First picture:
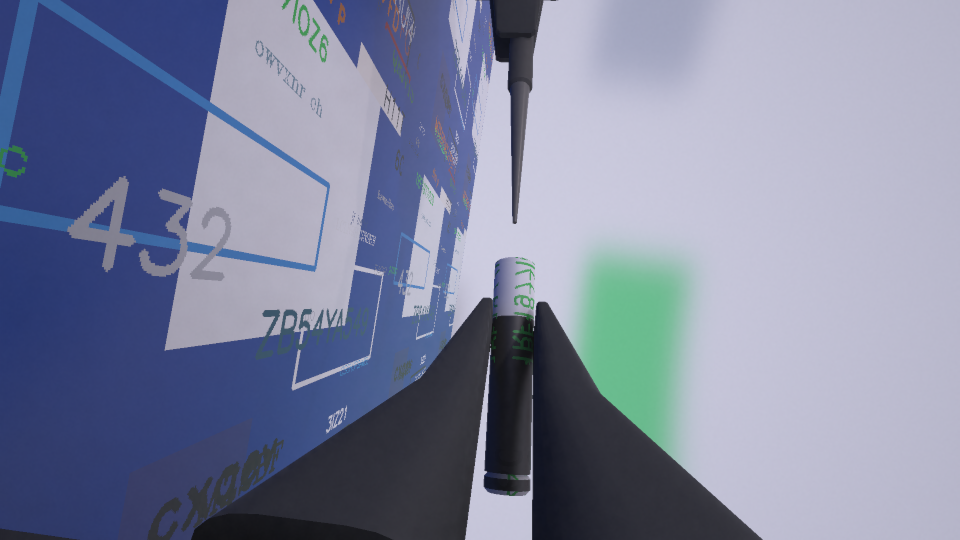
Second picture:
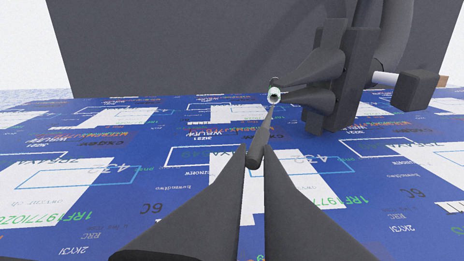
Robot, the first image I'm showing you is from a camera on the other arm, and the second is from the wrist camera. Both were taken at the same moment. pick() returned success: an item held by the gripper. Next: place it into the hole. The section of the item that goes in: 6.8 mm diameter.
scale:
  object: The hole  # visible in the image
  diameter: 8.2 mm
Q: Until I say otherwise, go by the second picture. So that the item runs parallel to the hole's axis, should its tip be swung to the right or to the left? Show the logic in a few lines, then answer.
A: Tip at (273, 104)
50 mm back along its center line: (264, 129)
If it were straight, that would be at (271, 130)
The difference has a component of 7.4 px to the left
At about 1.54 px/mm, that's 7.4 / 1.54 = 4.8 mm
Its tail end leans asin(4.8 / 50) = 6° that way, so its tip points to the right
Answer: Left
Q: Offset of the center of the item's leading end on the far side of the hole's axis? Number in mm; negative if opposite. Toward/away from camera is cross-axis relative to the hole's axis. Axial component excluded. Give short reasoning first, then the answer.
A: The second picture: tip at (273, 104), hole at (273, 98)
The first picture: tip at (514, 222), hole at (515, 263)
Let g be the gap along the axis, d the offset away from the second picture's camera, and s the offset to the right in the second picture
s ≈ 0.1 mm
In the second picture it looks 4.7 mm out along the axis: 0.32 g + 0.95 d = 4.7
In the first picture it looks 12.3 mm out along the axis: 0.93 g + 0.02 d + 0.36 s = 12.3
Solving: g = 13.2 mm, d = 0.5 mm
Answer: +0.5
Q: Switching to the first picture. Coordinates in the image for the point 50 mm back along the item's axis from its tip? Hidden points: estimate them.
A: (519, 99)
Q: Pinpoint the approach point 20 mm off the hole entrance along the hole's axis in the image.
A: (517, 202)
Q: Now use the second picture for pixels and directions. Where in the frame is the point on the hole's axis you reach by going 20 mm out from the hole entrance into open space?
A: (273, 106)
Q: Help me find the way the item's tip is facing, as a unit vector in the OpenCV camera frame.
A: [0.30, -0.45, 0.84]
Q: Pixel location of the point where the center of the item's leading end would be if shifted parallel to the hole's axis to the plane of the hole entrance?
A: (273, 99)
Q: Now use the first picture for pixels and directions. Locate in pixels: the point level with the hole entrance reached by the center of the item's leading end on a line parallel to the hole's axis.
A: (513, 263)
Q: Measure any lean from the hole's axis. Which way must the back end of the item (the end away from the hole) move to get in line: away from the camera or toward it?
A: Toward it
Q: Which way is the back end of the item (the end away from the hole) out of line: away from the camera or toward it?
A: Away from the camera
